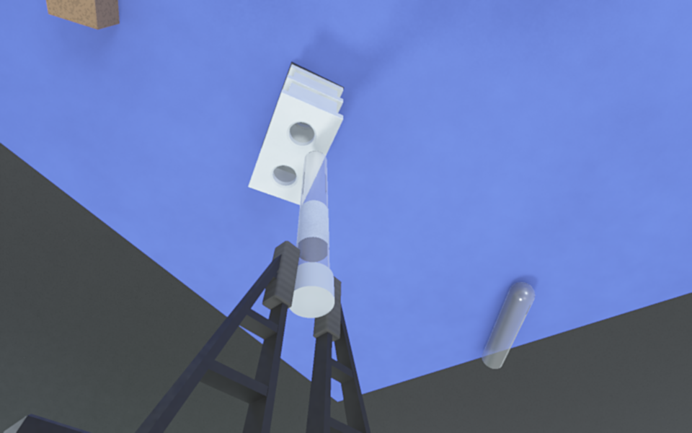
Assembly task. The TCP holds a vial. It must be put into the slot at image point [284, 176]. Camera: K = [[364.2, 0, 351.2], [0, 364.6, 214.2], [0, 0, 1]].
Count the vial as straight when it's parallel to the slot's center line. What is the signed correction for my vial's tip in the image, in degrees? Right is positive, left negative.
2.0°

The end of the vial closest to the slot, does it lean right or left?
It leans left.

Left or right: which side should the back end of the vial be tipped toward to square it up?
Left

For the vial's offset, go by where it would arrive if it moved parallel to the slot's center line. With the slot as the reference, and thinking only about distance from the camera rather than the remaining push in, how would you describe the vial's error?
Closer to the camera than the target

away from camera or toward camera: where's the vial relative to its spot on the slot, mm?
toward camera, 22.3 mm

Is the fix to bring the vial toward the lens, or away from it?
Away from the lens, 22.3 mm.

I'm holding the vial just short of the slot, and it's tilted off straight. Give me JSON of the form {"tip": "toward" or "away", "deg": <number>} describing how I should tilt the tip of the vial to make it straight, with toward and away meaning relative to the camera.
{"tip": "toward", "deg": 3.3}

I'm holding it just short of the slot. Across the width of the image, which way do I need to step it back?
To the left.

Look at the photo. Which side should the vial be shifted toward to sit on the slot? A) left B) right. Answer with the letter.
A

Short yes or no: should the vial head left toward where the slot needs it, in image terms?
Yes
